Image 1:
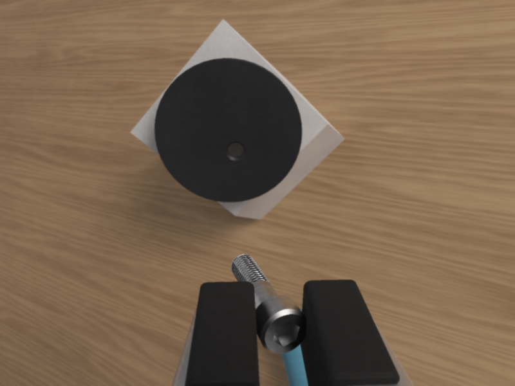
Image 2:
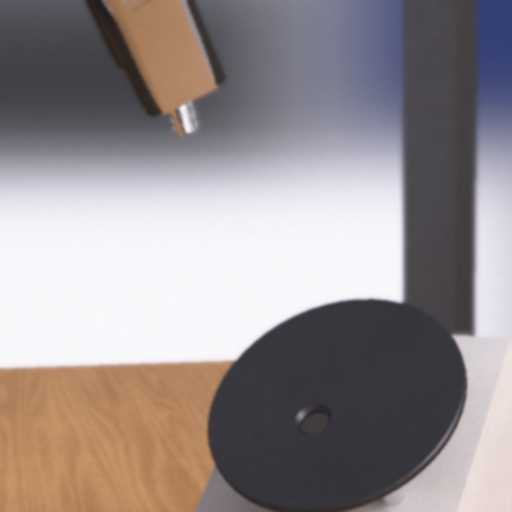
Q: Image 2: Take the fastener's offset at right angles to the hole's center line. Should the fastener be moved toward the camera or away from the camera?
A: away from the camera
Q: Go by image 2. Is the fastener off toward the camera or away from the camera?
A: toward the camera
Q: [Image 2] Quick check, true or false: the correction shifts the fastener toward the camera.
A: False
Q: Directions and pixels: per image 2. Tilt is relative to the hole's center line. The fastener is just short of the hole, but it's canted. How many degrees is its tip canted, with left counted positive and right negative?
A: +7°
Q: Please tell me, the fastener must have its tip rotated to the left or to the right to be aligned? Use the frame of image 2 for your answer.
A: To the right.
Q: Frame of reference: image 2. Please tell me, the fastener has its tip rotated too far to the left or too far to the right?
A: Too far to the left.
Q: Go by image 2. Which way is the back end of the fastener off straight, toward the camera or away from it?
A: Toward the camera, by 16°.
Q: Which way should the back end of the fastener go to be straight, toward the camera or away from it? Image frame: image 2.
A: Away from the camera, by 16°.
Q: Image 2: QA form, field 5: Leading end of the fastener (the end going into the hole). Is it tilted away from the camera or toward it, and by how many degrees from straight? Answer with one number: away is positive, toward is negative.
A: 16°
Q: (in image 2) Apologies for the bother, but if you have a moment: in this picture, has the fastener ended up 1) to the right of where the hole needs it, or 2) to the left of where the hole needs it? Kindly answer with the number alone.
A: 1
